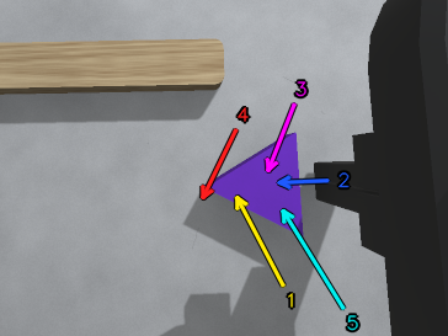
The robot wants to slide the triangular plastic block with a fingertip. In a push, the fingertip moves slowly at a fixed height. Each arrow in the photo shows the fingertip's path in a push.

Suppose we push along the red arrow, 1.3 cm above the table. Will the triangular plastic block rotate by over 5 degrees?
Yes

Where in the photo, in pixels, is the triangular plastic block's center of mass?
(264, 184)

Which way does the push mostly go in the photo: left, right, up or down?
down

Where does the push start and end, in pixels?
From (235, 130) to (203, 197)
